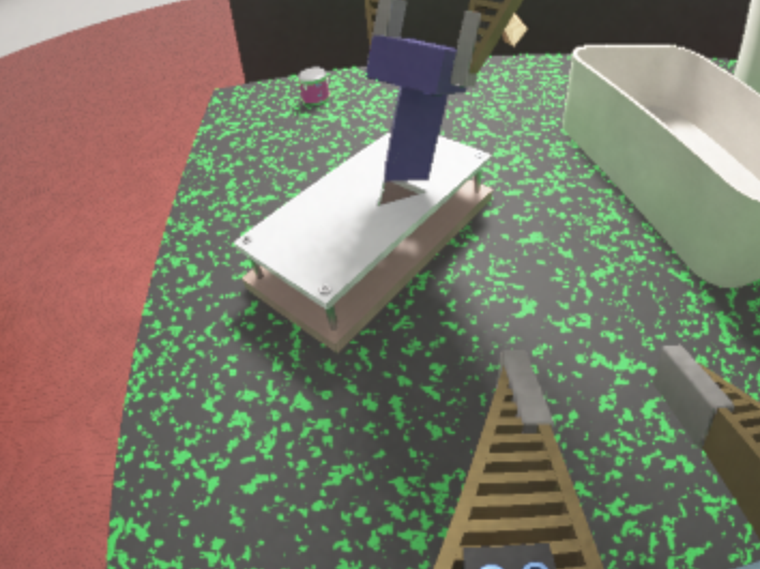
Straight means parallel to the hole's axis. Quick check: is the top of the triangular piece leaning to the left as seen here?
No.
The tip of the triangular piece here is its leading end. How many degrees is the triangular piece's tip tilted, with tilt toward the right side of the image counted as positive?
-13.6°
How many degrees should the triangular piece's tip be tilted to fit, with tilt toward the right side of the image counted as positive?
13.6°
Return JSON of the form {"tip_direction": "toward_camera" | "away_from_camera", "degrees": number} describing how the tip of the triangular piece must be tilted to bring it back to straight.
{"tip_direction": "away_from_camera", "degrees": 17.2}
